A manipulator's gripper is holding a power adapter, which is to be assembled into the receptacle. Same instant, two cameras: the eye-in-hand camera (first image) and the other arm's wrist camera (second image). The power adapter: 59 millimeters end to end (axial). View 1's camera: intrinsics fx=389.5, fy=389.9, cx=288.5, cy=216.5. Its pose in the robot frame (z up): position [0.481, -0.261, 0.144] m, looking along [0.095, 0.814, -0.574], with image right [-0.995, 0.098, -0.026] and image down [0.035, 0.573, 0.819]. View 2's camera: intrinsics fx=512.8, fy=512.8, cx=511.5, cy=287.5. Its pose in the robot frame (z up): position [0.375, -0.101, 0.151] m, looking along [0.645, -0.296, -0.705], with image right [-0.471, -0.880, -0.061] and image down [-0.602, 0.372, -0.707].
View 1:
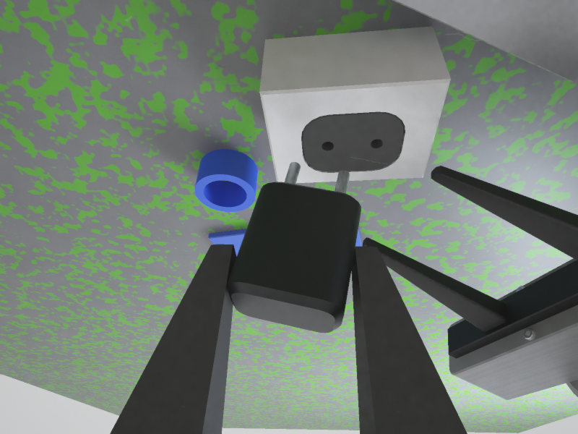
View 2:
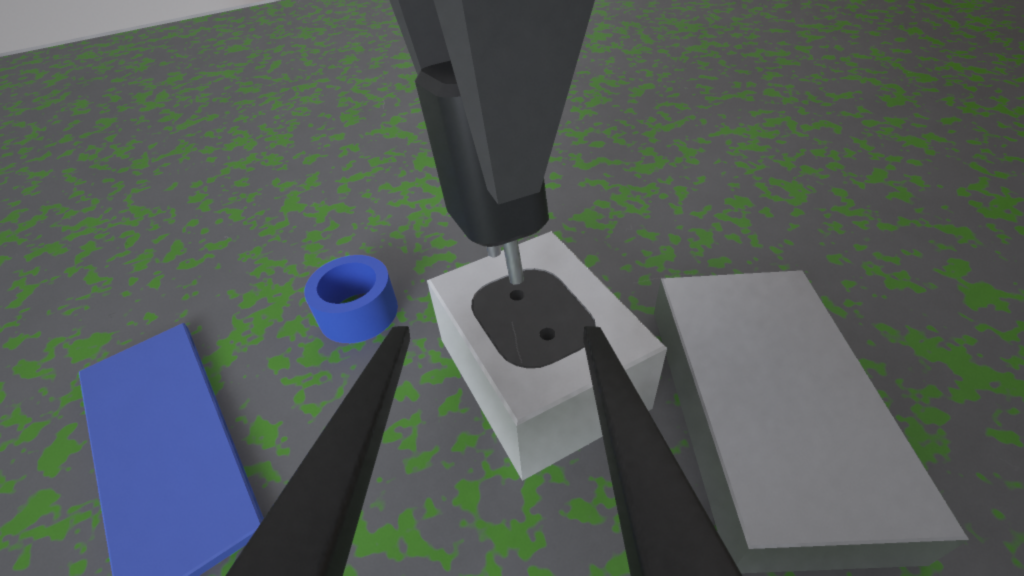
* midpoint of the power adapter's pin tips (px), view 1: (319,169)
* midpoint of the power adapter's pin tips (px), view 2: (505,267)
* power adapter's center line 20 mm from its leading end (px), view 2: (494,209)
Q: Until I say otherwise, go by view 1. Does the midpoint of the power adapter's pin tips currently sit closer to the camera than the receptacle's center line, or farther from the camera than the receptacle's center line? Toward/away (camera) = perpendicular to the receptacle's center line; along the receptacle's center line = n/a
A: farther
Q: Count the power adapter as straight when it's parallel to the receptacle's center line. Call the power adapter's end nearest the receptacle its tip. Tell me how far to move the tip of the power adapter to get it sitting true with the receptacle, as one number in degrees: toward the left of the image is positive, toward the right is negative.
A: 12.0°
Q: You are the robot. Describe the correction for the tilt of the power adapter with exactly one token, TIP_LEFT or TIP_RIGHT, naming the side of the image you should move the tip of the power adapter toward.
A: TIP_LEFT
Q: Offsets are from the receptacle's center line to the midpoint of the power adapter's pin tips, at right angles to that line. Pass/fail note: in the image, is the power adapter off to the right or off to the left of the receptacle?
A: Off to the left
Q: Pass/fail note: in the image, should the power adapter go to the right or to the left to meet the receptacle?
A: To the right
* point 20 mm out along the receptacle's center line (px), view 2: (529,266)
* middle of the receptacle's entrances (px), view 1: (352,145)
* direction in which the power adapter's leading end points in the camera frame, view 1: [0.23, -0.80, 0.55]
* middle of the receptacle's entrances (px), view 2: (531,313)
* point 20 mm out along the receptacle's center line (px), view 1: (355,184)
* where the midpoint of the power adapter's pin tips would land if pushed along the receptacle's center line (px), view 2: (507,290)
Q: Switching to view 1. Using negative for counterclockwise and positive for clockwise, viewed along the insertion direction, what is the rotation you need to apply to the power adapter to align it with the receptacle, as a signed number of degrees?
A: -4.7°
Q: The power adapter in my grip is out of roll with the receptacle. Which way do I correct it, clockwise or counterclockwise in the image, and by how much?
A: Counterclockwise, by 4.7°.
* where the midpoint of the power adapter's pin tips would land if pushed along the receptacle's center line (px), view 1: (319,149)
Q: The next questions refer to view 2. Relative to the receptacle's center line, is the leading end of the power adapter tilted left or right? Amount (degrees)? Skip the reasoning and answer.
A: right, 4.8°
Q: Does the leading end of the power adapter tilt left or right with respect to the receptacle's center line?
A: right
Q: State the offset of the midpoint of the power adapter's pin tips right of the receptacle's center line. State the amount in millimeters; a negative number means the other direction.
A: -7
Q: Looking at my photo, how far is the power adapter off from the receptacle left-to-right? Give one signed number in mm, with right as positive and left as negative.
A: -7 mm
